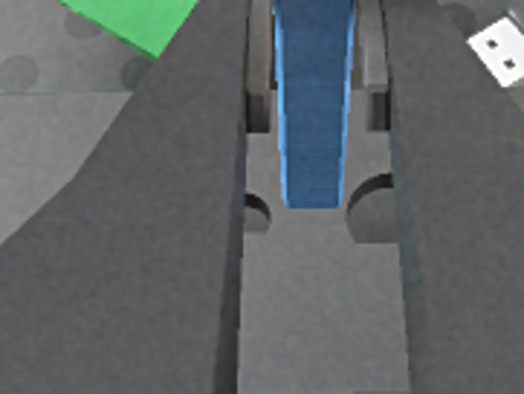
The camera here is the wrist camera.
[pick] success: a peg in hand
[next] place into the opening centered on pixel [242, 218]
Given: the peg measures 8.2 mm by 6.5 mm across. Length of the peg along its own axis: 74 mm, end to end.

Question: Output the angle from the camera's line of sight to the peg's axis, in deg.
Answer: 20°
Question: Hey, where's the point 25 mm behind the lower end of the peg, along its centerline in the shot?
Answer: x=313, y=118
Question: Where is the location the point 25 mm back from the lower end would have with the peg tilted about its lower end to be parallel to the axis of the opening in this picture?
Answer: x=310, y=100
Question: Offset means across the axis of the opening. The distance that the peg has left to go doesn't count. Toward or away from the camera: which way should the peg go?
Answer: Away from the camera
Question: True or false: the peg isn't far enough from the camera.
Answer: True
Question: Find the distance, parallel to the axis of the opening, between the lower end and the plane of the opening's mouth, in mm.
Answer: 20.3 mm
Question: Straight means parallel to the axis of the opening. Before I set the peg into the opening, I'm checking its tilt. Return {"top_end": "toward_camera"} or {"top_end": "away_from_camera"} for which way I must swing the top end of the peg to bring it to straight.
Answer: {"top_end": "away_from_camera"}
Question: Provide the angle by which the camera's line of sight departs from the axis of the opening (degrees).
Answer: 25°
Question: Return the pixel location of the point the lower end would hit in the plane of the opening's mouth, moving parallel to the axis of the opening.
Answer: x=313, y=253
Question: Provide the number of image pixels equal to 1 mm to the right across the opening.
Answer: 6.7
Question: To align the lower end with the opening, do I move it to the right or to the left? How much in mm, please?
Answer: Left, 10.2 mm
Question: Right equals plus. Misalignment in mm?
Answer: 10.2 mm
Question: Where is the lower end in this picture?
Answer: x=312, y=192
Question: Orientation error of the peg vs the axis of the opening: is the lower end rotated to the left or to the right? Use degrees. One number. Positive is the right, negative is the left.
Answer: 0
